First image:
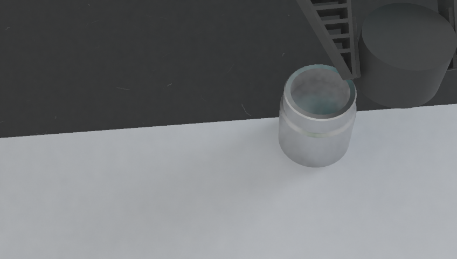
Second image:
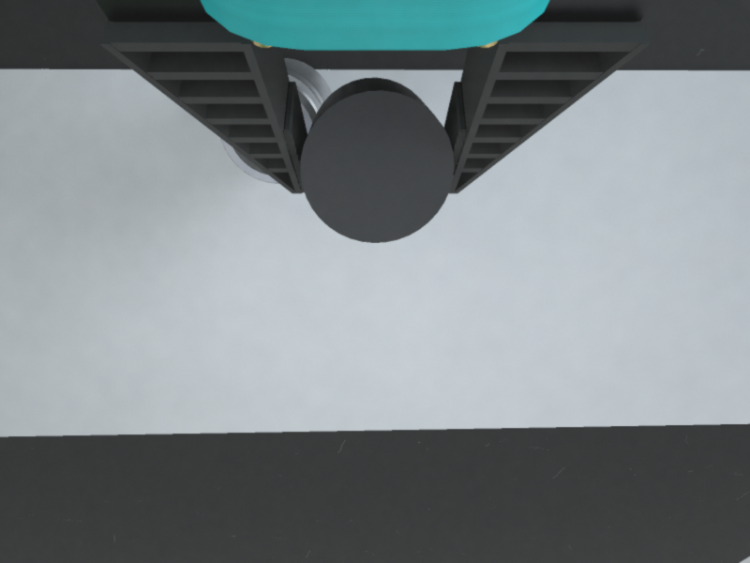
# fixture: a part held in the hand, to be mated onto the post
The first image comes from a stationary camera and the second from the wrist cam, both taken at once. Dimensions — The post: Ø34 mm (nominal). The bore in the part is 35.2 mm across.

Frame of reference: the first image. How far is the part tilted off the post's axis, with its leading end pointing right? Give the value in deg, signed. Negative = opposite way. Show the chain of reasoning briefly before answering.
Leading end at (395, 74)
20 mm back along its center line: (405, 43)
If it were straight, that would be at (404, 44)
The difference has a component of 1.2 px right
At about 2.45 px/mm, that's 1.2 / 2.45 = 0.5 mm
Its tail end leans asin(0.5 / 20) = 1° that way, so its leading end points left
Answer: -1

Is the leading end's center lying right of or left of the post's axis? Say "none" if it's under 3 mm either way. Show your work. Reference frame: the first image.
Leading end at (395, 74), post at (320, 90)
Gap along the axis ≈ 10.1 mm
Pushed straight on, it lands at (391, 88)
Its miss has a component of 68.8 px right
Scale that way ≈ 2.18 px/mm
Offset = 68.8 / 2.18 = 31.6 mm
Answer: Right

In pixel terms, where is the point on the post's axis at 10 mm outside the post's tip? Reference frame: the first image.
(322, 77)

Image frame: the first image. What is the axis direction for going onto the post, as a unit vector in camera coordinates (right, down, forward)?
[0.05, 0.57, 0.82]

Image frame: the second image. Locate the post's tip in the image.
(271, 133)

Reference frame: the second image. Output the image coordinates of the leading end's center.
(373, 148)

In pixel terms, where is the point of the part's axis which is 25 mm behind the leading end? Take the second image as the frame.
(377, 174)

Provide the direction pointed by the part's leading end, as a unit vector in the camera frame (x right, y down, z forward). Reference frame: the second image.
[-0.05, -0.55, 0.83]

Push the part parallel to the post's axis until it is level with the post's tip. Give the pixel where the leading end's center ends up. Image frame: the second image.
(372, 139)
